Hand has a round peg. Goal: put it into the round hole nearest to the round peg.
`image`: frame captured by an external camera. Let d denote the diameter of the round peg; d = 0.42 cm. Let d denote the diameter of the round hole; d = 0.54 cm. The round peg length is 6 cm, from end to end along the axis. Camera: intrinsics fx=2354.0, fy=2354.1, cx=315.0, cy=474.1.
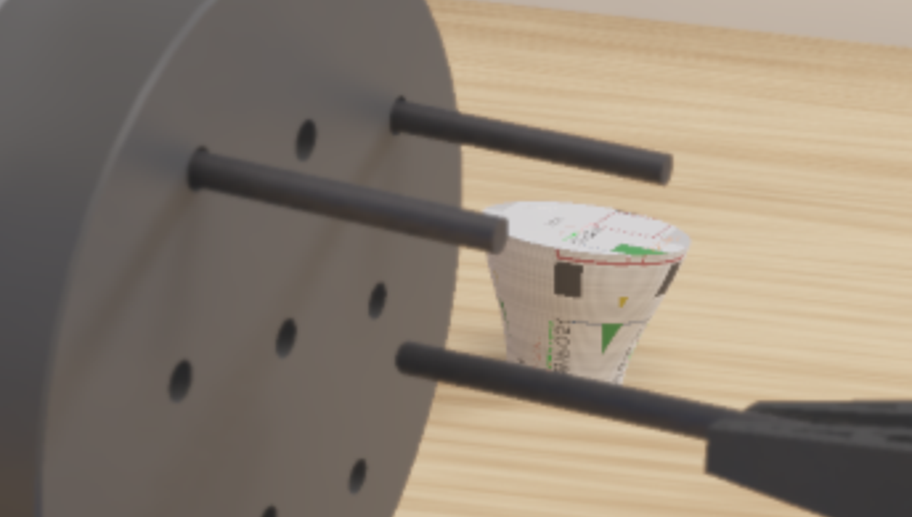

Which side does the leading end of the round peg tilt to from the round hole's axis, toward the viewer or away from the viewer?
away
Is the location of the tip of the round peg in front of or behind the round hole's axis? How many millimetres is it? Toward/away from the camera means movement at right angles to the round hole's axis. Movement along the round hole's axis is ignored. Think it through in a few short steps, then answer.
Leading end at (407, 357), round hole at (286, 338)
Gap along the axis ≈ 18.5 mm
Pushed straight in, it lands at (277, 325)
Its miss has a component of 11.8 px toward the viewer
Scale that way ≈ 3.53 px/mm
Offset = 11.8 / 3.53 = 3.3 mm
Final answer: in front, 3.3 mm
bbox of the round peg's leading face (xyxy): [395, 341, 418, 374]
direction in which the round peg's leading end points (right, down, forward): [-0.69, -0.19, 0.70]
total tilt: 19°
